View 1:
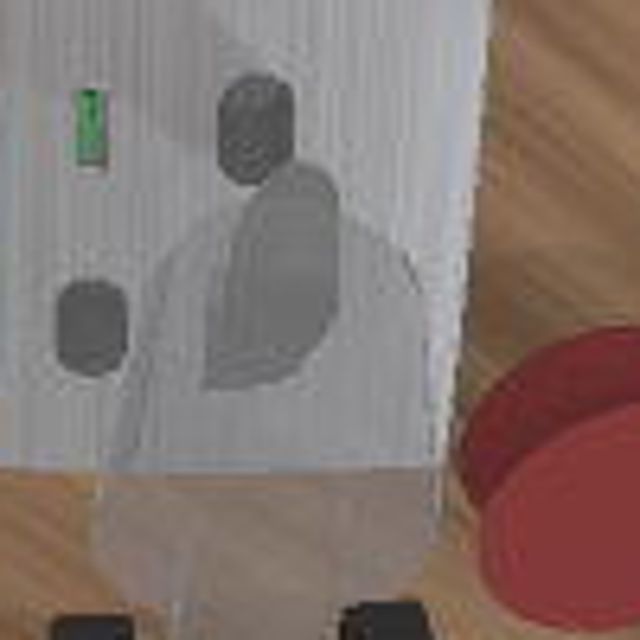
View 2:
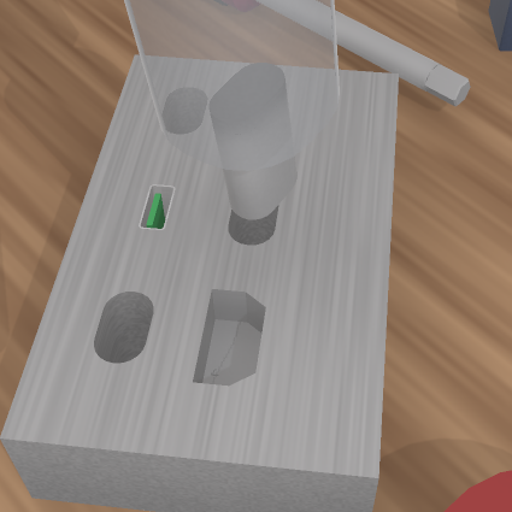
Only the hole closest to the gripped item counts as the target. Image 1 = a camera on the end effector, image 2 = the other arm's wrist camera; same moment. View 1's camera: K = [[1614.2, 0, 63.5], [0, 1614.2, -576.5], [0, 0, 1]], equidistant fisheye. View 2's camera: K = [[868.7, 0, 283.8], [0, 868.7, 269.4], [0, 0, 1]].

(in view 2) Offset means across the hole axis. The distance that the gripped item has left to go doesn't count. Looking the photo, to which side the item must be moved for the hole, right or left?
Left

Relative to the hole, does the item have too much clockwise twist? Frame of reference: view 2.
Yes.

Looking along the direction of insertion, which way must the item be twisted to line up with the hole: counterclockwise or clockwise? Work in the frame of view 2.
counterclockwise

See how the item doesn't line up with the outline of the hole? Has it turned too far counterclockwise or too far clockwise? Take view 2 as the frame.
clockwise

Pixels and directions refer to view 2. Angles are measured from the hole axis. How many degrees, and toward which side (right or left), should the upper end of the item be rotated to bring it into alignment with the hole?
6° to the right

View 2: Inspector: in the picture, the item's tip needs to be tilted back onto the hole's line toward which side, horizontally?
Left

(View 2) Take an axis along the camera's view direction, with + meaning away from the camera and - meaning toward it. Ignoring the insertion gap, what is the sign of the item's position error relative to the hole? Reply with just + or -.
-

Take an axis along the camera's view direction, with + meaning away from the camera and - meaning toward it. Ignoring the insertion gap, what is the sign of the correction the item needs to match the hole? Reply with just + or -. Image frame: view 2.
+

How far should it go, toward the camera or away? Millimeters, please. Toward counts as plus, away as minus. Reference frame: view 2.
-5.5 mm
